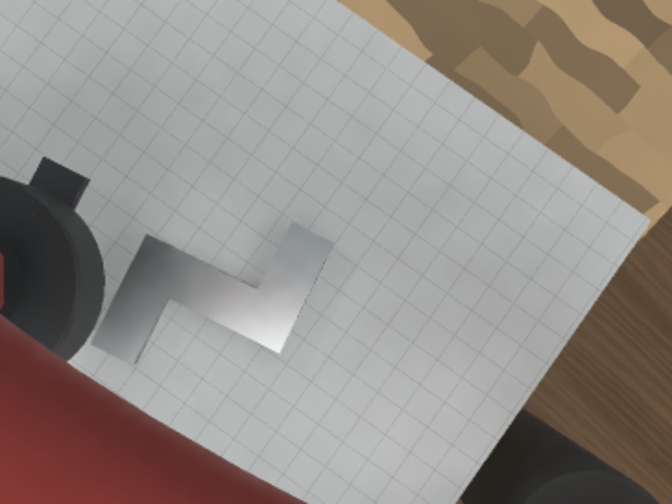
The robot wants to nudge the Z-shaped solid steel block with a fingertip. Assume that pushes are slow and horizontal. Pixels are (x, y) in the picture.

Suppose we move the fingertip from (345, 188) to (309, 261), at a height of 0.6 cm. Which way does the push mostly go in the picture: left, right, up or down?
down

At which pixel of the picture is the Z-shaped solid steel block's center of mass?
(213, 293)

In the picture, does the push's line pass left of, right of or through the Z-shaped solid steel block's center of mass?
Right of it

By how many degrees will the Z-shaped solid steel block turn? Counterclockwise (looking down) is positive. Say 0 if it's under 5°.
-7
